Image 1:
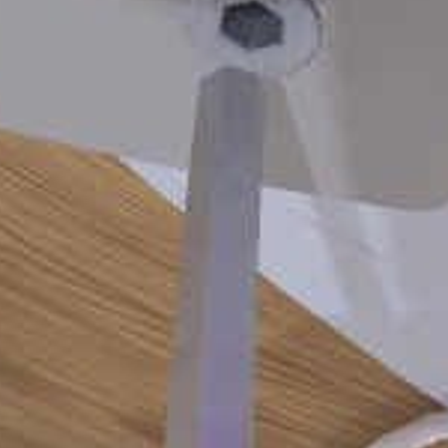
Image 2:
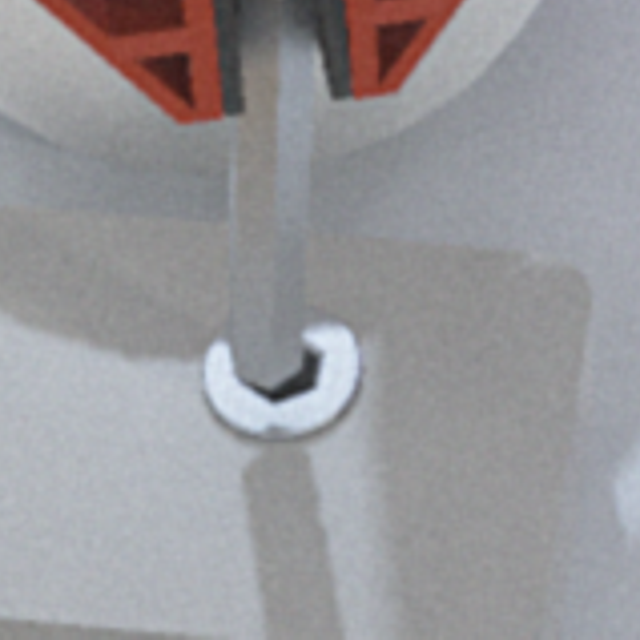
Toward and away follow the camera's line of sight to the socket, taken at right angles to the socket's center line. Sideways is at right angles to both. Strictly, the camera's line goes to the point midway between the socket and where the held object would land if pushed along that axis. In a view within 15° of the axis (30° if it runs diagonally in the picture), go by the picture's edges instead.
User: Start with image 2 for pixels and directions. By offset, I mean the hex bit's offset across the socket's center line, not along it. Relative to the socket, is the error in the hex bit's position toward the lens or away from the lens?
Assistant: Toward the lens

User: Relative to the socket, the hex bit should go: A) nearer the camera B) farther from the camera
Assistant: B

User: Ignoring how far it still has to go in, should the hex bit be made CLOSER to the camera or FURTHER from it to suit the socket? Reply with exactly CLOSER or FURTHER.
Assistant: FURTHER

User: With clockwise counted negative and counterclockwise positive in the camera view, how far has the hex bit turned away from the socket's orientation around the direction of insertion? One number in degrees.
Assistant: +18°

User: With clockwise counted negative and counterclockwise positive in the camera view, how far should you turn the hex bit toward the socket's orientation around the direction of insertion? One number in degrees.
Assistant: -18°

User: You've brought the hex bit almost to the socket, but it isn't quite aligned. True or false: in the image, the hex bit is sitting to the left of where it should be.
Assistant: True

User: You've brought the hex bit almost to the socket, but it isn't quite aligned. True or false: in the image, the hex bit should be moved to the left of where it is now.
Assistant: False

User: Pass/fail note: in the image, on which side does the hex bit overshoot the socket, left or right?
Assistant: Left

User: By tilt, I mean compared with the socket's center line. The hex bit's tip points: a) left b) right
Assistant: a

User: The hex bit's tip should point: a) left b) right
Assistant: b

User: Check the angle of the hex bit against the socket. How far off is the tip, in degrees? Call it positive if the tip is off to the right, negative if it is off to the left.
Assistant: -5°
